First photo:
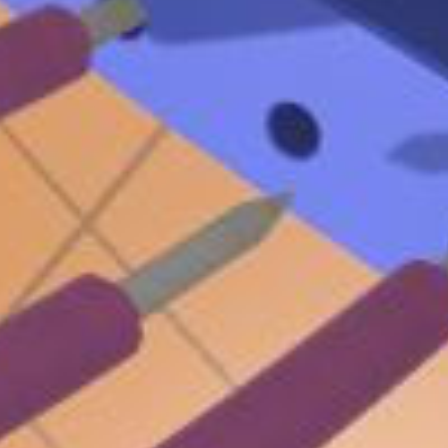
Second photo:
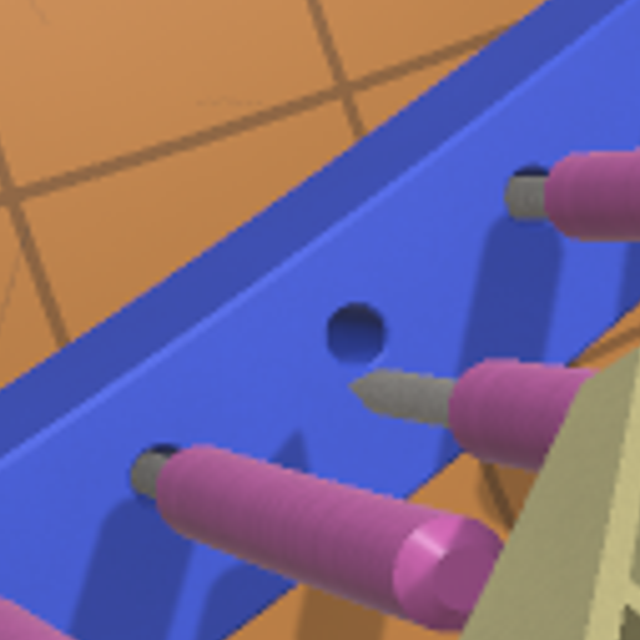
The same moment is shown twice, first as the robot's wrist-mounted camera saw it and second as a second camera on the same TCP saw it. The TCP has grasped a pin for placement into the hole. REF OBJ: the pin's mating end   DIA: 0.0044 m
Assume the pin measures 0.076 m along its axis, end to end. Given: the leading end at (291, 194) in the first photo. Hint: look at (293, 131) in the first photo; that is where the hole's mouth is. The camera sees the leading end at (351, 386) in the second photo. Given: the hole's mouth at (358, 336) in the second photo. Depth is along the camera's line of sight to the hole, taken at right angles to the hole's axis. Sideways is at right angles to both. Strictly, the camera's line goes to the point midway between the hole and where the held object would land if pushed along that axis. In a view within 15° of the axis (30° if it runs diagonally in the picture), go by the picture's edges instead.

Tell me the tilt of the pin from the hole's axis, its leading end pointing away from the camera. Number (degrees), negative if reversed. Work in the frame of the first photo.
0.0
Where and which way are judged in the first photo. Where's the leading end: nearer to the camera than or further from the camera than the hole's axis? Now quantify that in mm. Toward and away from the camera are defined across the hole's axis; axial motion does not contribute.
3 mm nearer
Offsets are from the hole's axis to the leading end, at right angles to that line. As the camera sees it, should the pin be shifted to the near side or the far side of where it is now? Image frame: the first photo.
the far side
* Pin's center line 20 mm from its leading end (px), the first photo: (158, 282)
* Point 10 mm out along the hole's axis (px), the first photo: (232, 170)
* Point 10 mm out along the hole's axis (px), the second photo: (404, 342)
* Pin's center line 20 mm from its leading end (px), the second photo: (454, 404)
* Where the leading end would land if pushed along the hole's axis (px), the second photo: (312, 378)
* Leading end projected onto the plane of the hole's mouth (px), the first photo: (342, 158)
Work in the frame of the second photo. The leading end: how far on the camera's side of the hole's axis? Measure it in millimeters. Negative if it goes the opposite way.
4
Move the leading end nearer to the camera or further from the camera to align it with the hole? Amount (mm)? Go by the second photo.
4 mm further
